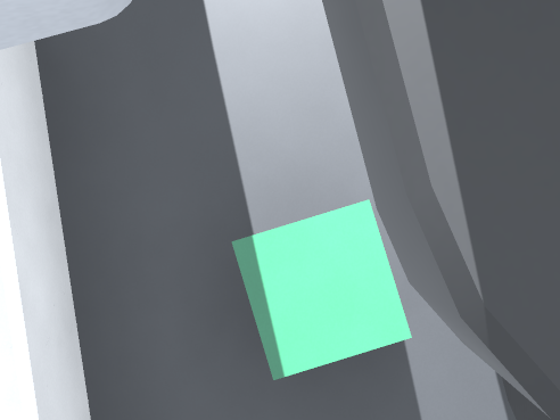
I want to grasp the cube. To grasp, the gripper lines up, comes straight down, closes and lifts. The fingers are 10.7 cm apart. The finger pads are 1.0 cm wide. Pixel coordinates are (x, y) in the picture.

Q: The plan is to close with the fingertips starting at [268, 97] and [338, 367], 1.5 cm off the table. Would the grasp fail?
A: No.
